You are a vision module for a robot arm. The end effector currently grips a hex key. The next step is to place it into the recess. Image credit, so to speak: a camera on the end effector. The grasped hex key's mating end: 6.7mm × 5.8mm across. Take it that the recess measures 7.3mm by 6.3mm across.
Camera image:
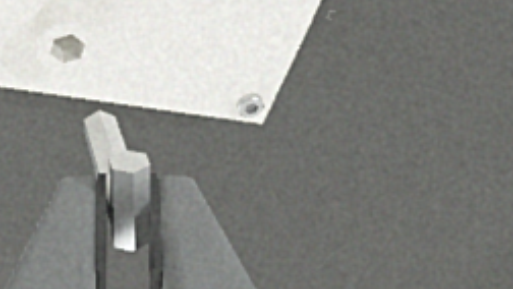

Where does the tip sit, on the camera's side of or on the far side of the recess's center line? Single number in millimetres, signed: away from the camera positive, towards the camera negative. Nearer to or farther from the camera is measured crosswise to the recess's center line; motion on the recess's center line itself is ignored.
11.2
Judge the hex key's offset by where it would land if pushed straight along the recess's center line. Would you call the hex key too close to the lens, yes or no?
No
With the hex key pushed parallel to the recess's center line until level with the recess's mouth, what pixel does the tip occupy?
[94, 90]
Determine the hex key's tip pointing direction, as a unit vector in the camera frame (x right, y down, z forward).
[-0.16, -0.44, 0.88]
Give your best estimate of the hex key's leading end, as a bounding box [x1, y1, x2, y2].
[86, 112, 112, 137]
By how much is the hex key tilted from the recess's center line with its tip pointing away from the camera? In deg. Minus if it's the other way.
12.0
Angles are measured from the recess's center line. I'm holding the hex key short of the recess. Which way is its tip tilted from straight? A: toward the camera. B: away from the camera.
B
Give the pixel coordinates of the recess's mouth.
[67, 48]
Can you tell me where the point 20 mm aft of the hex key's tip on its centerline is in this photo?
[116, 180]
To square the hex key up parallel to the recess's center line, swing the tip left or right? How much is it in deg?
4.1 degrees right
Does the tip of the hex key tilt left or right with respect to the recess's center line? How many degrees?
4.1 degrees left
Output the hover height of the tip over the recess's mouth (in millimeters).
10.5
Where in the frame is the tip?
[99, 124]
